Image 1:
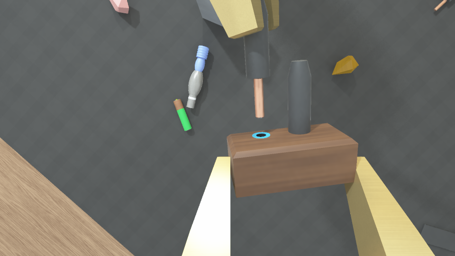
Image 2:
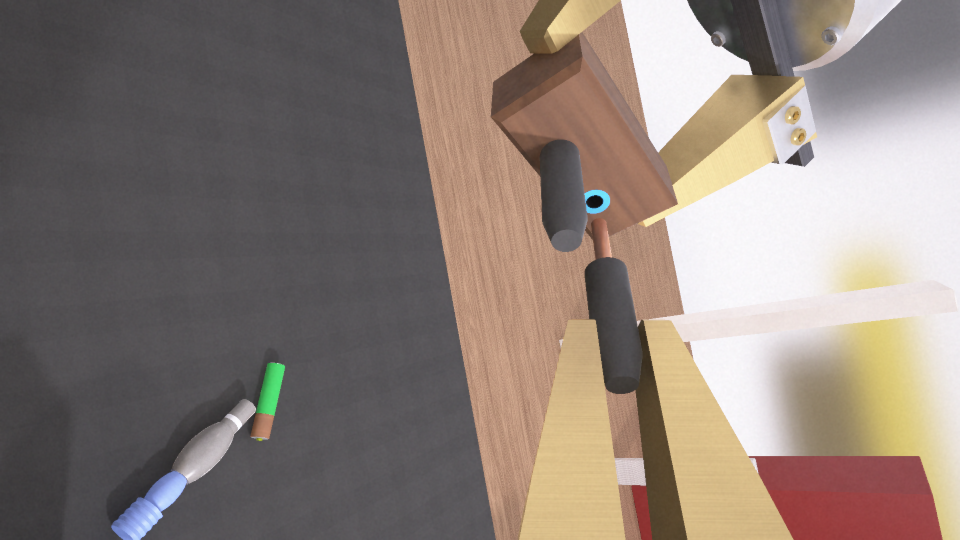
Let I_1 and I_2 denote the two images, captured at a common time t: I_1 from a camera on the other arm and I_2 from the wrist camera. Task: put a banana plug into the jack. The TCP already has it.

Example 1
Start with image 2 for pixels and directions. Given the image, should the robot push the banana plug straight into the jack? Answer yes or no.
Yes. It's lined up and straight, so guide it straight in.
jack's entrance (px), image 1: (261, 135)
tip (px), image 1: (260, 117)
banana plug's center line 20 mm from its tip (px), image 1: (257, 72)
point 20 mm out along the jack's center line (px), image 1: (259, 91)
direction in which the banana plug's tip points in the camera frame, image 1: [0.08, 0.94, 0.32]
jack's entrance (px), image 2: (594, 201)
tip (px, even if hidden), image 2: (598, 222)
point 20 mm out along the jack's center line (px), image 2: (602, 253)
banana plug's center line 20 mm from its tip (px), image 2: (606, 278)
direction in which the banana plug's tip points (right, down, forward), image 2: [0.04, -0.72, 0.69]
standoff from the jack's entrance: 9 mm
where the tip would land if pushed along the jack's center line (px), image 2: (595, 201)
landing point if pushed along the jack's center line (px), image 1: (260, 135)
